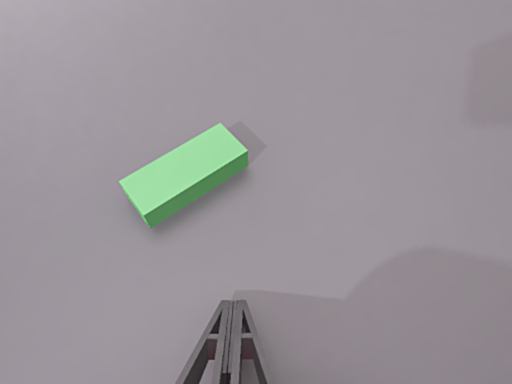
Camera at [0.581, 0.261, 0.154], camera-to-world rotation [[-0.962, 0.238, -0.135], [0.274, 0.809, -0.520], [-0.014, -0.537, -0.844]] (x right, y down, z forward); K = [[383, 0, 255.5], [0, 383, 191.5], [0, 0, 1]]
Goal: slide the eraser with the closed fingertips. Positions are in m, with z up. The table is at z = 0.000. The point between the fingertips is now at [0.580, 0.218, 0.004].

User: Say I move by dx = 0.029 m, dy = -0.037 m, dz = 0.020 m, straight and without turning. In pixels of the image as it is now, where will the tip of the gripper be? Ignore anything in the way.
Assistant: [134, 221]

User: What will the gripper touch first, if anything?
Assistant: Nothing
